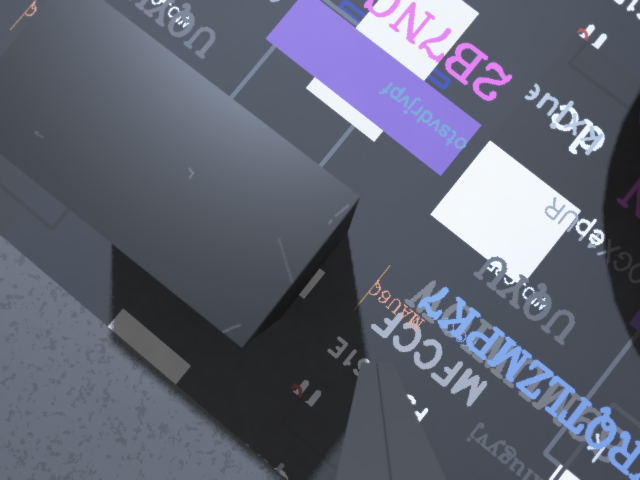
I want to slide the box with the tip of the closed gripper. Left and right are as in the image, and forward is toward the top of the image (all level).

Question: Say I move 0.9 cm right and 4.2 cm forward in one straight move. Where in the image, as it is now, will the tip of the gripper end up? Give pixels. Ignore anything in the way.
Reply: (413, 205)

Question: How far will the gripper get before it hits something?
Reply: All the way

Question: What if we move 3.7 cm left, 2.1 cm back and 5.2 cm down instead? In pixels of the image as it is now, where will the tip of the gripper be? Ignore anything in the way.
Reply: (249, 420)

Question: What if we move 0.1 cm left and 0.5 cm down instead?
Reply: (370, 383)

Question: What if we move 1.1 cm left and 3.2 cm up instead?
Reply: (327, 426)
